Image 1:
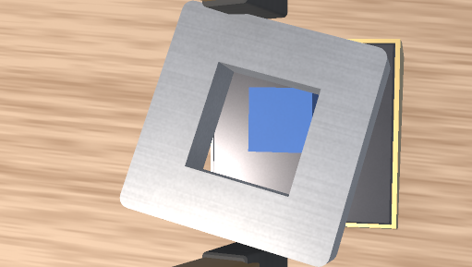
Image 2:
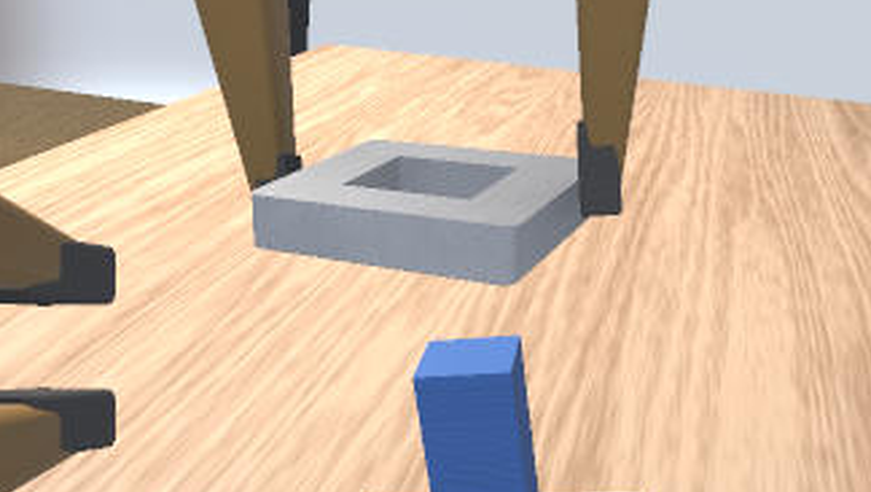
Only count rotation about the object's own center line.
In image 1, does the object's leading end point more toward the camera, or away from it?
away
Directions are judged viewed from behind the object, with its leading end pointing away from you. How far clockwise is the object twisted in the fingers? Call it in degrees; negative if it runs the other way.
15.3
